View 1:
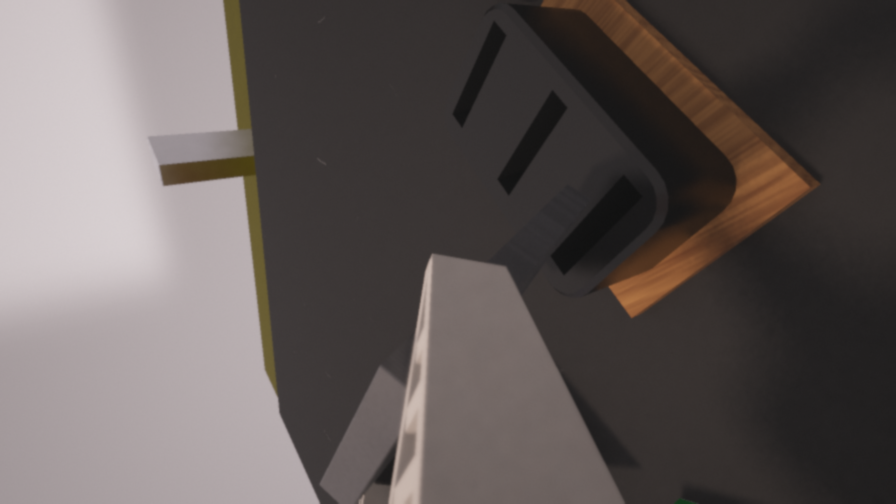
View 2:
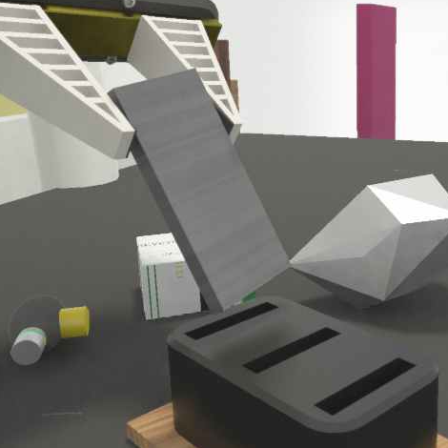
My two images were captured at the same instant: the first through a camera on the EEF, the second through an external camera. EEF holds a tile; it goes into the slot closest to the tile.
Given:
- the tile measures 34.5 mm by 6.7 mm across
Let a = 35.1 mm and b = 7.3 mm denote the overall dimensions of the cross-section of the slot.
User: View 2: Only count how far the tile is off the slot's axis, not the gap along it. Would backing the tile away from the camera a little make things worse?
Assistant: Yes
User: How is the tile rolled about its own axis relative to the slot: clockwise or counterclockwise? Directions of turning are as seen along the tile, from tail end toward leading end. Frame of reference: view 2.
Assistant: Counterclockwise
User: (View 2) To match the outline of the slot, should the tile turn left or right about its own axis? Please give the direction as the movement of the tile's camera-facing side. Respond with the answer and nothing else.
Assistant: Left
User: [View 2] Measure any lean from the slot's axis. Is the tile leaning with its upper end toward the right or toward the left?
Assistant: Its upper end is leaning toward the left.
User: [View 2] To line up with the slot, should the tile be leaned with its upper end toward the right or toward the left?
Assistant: Its upper end should be leaned toward the right.
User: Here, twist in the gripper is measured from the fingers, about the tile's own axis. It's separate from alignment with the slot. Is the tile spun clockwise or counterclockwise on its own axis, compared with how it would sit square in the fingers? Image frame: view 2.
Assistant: Clockwise
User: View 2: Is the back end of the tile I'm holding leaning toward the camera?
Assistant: No.
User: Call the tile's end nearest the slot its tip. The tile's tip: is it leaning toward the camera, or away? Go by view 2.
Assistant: toward
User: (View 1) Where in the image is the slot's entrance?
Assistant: [591, 229]
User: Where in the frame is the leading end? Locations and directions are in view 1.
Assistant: [544, 241]
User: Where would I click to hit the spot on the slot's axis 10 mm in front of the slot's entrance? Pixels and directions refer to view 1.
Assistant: [565, 237]
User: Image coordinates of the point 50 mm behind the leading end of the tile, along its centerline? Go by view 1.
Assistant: [457, 341]
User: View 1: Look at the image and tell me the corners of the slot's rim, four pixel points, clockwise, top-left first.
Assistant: [623, 174], [642, 196], [563, 275], [550, 255]
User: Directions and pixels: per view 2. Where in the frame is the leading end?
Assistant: [254, 289]
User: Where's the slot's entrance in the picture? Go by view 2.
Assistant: [233, 319]
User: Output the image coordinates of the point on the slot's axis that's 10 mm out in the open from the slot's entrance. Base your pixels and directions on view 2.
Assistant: [232, 292]
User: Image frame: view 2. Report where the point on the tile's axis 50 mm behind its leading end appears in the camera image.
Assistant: [189, 158]
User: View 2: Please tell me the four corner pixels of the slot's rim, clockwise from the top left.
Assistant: [183, 333], [266, 301], [279, 307], [195, 340]
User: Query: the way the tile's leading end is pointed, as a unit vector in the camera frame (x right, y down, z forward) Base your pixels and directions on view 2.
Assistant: [0.43, 0.90, 0.08]
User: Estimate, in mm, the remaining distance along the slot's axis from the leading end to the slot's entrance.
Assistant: 10.1 mm
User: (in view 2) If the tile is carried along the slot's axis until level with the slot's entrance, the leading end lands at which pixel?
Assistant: [255, 316]
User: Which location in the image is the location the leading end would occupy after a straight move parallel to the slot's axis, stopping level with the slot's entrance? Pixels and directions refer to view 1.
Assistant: [570, 234]
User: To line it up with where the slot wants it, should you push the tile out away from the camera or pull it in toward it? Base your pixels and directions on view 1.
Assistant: Pull in
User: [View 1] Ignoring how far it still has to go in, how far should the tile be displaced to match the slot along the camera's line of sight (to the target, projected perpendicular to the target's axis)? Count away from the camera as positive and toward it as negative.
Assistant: -7.5 mm
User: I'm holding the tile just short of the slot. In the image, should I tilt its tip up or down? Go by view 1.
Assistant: Down
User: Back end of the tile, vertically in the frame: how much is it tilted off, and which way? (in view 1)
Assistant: 16°, down
